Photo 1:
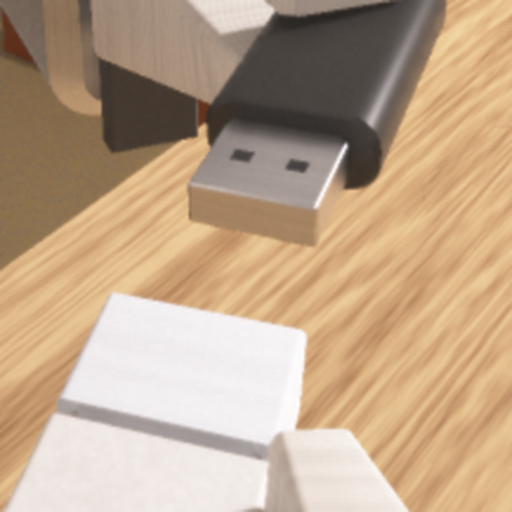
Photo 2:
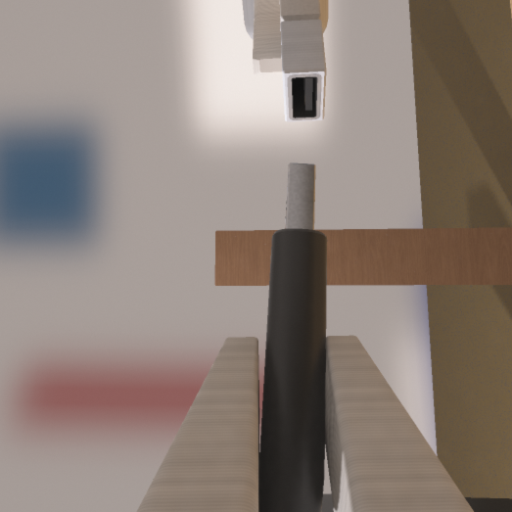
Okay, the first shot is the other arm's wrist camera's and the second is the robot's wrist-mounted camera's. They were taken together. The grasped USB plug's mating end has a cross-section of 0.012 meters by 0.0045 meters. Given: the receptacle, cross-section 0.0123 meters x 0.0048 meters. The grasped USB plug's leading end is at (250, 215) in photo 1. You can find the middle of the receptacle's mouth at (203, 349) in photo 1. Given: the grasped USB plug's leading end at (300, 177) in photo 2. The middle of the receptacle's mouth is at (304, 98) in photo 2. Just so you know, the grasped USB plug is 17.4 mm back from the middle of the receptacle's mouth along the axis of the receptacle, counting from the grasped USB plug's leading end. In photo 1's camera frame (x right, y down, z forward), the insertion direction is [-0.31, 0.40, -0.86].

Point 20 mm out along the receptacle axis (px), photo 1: (251, 214)
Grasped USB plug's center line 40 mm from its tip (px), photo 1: (360, 17)
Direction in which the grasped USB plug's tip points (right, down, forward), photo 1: [-0.43, 0.45, -0.78]
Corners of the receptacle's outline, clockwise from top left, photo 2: (291, 77), (317, 76), (316, 117), (292, 118)
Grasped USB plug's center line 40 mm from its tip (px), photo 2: (291, 433)
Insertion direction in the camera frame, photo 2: [-0.01, -0.85, 0.53]
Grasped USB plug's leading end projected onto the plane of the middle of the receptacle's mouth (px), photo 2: (296, 99)
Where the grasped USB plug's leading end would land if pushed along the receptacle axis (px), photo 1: (208, 334)

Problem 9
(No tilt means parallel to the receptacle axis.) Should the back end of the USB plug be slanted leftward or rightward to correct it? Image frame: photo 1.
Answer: It should be slanted leftward.

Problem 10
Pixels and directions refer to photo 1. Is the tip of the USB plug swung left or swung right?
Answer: It's swung left.

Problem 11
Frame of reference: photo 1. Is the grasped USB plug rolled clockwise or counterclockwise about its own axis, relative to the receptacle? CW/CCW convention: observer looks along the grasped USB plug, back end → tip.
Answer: Clockwise

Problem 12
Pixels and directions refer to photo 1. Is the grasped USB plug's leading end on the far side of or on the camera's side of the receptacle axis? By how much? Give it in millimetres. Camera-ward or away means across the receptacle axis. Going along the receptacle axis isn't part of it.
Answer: Camera's side, 1.6 mm

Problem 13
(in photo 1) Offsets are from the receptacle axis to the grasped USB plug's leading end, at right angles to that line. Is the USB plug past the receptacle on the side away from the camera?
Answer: No

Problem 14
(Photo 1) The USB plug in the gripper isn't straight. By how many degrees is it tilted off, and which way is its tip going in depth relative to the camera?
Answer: 6°, tip away from the camera

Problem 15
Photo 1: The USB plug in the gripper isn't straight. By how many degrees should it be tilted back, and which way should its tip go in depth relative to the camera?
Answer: 6°, tip toward the camera

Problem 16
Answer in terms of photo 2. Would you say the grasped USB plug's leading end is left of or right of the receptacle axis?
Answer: Left
